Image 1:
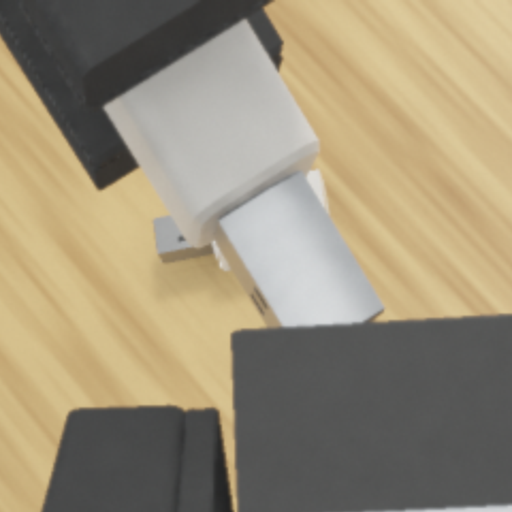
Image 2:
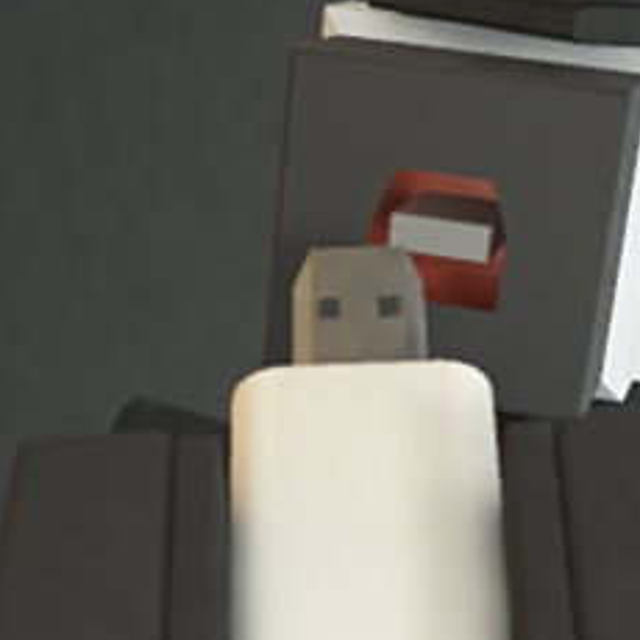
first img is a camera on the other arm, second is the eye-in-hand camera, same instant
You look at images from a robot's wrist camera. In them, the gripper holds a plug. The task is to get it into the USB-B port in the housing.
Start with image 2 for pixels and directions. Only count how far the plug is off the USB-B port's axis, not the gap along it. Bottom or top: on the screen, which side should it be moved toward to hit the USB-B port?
top

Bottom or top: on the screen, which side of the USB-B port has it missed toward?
bottom

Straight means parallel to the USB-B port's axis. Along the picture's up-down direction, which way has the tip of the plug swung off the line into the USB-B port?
Upward

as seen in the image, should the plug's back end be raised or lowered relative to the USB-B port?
it should be raised.

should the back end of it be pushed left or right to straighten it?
left

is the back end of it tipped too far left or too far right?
right

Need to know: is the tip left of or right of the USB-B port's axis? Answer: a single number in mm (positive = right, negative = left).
-4

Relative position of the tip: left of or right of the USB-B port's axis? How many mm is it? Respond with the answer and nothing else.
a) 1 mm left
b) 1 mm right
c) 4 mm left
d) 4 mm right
c

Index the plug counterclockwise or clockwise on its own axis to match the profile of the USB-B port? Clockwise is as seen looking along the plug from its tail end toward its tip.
clockwise

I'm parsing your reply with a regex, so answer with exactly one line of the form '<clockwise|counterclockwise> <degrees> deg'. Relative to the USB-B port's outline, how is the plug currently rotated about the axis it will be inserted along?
counterclockwise 4.8 deg
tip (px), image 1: [340, 341]
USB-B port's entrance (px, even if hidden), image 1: [385, 369]
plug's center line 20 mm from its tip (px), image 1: [197, 107]
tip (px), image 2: [358, 291]
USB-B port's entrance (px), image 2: [436, 239]
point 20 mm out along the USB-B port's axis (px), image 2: [367, 294]
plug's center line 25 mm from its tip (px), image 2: [368, 593]
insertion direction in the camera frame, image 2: [0.24, -0.39, 0.89]
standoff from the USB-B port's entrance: 4 mm
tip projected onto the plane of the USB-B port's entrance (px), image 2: [371, 281]
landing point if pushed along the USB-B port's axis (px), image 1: [342, 387]

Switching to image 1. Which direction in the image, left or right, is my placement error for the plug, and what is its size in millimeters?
Left, 3 mm

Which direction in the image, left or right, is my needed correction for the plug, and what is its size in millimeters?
Right, 3 mm
